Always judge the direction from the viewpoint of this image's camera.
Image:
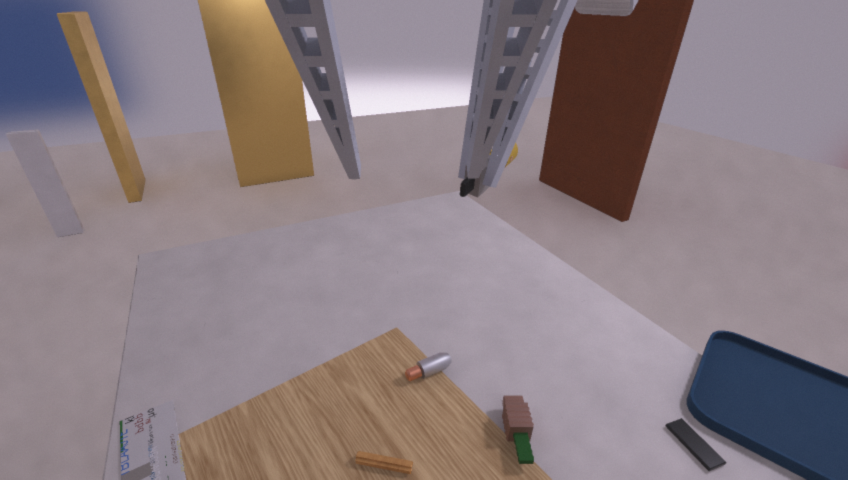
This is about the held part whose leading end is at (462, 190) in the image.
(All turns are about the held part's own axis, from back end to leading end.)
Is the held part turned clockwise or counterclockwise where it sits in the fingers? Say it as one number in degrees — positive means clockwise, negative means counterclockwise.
+6.2
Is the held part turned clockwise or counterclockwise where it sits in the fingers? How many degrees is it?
clockwise, 6.2 degrees
